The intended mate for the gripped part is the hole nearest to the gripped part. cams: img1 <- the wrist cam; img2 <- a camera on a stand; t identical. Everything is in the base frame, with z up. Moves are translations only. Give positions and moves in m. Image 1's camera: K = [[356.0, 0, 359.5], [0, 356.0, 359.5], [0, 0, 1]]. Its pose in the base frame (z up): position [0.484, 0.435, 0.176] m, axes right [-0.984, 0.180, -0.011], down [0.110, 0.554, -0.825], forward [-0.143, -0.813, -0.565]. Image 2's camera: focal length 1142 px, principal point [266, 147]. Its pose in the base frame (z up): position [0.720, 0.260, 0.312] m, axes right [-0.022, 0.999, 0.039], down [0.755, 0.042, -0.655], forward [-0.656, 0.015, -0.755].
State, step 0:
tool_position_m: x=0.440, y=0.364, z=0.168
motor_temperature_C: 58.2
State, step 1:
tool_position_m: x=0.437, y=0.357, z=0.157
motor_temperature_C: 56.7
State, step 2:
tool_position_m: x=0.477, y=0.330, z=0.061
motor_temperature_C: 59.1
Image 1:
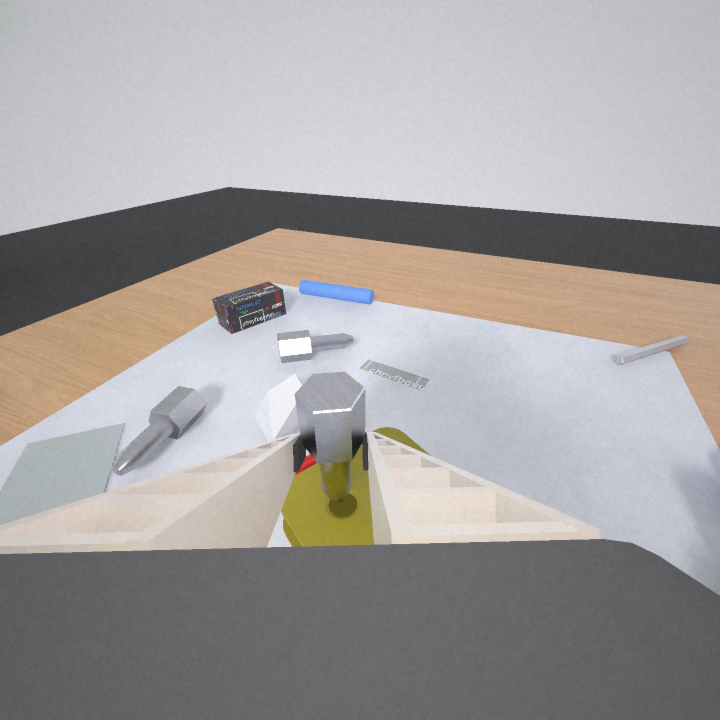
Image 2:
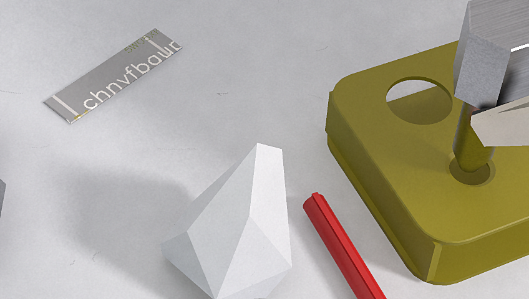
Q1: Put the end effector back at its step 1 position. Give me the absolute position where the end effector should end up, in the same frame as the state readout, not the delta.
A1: x=0.437, y=0.357, z=0.157

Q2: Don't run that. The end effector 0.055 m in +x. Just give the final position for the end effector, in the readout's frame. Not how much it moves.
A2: x=0.532, y=0.330, z=0.061

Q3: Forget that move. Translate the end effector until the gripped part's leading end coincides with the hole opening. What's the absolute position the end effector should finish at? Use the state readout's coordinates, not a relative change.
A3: x=0.475, y=0.331, z=0.057
